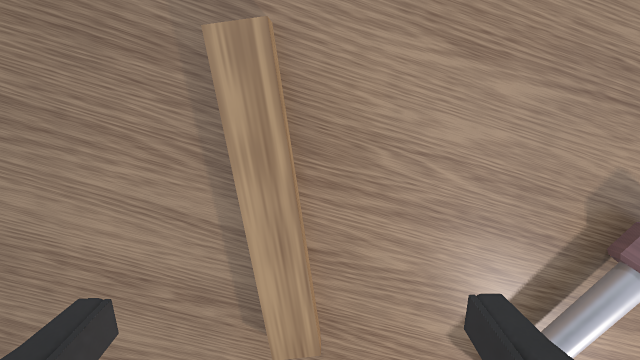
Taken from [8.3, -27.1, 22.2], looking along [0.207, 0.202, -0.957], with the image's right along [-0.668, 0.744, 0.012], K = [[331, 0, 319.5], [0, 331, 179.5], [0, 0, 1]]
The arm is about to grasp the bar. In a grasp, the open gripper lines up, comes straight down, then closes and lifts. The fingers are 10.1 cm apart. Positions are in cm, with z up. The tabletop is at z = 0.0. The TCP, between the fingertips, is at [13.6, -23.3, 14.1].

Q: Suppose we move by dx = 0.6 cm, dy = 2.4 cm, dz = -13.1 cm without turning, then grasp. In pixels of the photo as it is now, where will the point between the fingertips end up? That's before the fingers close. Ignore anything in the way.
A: [325, 209]

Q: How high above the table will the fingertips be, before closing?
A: 1.0 cm

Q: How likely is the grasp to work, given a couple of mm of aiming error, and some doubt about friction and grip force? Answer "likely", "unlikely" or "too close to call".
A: unlikely

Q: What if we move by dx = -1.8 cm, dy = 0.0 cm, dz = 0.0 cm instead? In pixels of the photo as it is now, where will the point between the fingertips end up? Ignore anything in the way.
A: [334, 271]

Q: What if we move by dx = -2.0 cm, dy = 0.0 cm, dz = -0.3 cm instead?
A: [337, 263]
